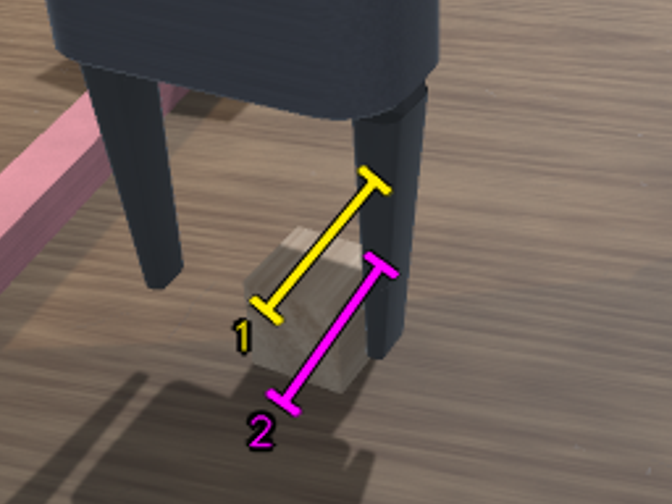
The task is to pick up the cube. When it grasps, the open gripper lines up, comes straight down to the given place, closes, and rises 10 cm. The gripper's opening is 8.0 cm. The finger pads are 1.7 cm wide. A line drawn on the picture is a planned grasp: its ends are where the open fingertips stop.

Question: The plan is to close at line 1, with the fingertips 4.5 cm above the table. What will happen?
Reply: The fingers miss it, and close on air.
